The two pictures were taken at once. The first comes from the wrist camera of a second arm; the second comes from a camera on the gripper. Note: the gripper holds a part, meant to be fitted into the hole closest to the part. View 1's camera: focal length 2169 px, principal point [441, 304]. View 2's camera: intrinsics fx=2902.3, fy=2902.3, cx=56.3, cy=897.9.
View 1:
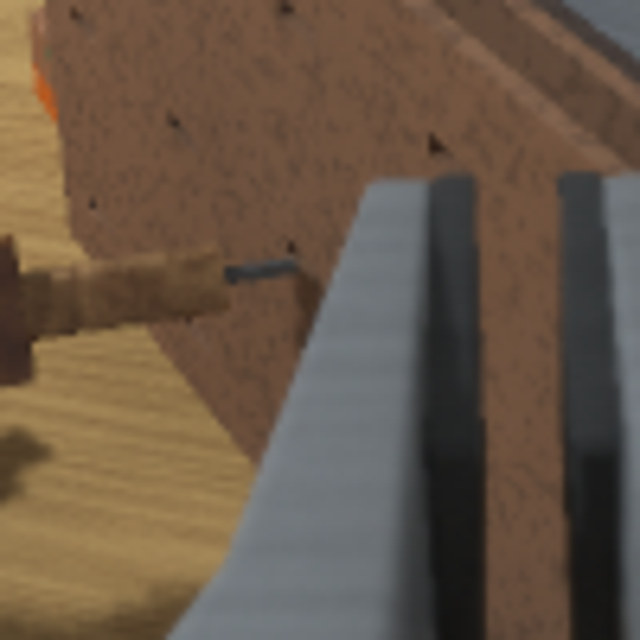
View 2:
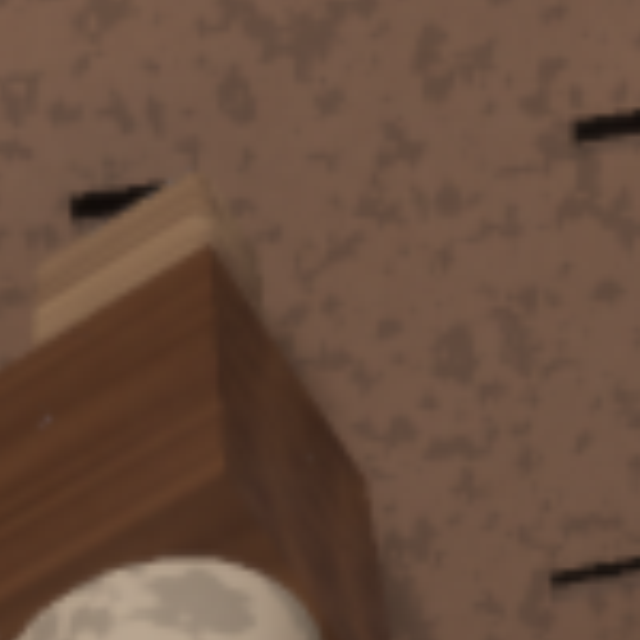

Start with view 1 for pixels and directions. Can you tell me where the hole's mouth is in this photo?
[303, 263]
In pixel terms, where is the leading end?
[294, 265]
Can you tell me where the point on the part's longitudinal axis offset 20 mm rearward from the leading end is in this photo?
[123, 291]
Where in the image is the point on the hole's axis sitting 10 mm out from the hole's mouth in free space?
[226, 287]
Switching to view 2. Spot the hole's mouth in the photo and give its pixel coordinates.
[140, 204]
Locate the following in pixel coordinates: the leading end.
[145, 209]
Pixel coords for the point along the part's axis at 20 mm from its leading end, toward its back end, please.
[149, 351]
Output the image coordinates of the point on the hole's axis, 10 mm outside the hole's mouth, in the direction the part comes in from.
[191, 260]
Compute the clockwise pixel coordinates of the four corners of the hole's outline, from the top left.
[70, 195], [207, 175], [208, 213], [72, 234]
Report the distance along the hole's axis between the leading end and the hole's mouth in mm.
1 mm
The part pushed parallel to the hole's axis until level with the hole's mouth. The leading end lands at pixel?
[140, 203]
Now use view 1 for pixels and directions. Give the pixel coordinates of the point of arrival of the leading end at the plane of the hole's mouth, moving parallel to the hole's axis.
[303, 262]
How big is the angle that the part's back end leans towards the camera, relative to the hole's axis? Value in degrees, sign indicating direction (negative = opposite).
-15.0
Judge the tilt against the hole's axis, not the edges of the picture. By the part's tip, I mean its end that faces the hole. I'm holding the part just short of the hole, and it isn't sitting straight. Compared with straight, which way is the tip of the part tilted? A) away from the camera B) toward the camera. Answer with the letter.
B
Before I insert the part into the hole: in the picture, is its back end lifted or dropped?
Lifted
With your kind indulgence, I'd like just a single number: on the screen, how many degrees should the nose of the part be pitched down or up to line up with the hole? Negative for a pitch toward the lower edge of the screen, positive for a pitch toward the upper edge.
+8.7°
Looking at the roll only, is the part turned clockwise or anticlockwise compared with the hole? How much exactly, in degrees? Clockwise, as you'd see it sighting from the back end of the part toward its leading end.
anticlockwise, 30.9 deg
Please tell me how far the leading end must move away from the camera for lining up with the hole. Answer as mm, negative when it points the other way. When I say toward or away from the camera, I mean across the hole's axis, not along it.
0
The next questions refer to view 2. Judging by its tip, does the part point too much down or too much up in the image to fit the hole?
up
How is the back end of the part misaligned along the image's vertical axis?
Tilted down
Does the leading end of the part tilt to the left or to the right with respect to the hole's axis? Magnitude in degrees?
right, 17.0 deg
